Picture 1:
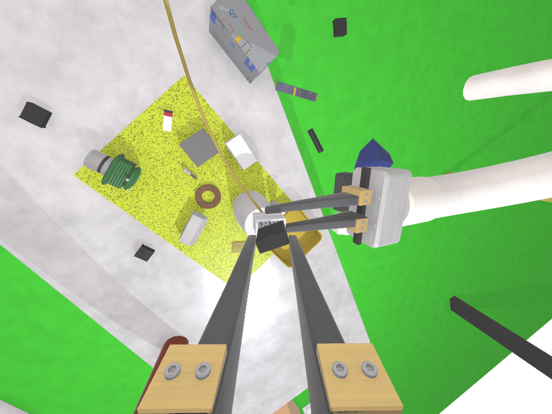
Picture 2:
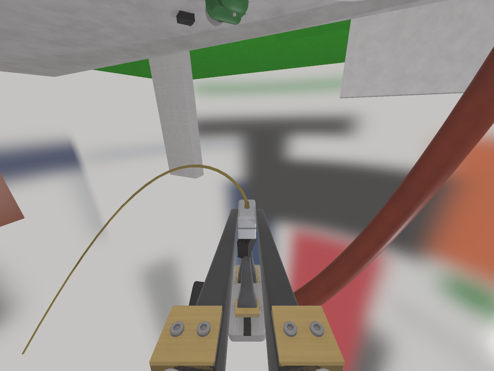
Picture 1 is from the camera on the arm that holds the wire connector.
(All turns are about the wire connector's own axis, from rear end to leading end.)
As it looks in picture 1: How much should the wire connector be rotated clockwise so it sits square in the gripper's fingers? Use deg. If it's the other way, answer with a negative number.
21

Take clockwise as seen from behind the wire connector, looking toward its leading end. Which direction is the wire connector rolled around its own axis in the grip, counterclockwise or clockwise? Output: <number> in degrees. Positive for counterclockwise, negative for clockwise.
21

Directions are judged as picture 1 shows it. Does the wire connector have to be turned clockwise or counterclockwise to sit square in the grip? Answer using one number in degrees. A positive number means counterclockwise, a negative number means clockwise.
-21
